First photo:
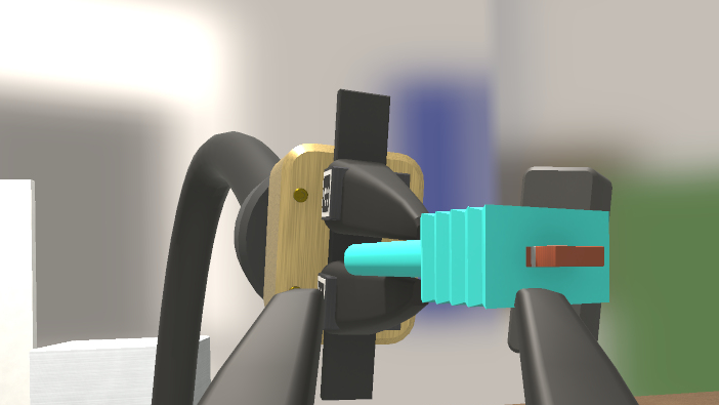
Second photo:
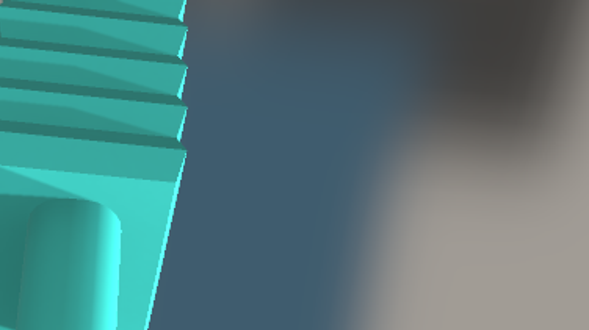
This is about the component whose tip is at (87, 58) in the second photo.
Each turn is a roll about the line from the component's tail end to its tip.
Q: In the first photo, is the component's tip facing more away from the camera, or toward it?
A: toward
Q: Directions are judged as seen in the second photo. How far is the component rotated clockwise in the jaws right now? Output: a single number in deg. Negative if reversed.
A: 2
